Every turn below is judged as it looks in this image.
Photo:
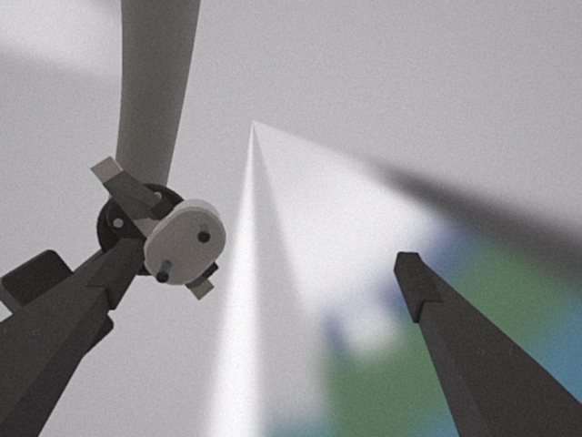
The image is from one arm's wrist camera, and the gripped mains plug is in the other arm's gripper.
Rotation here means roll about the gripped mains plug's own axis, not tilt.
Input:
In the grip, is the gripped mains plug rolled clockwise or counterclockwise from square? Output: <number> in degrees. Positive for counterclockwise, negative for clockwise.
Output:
9
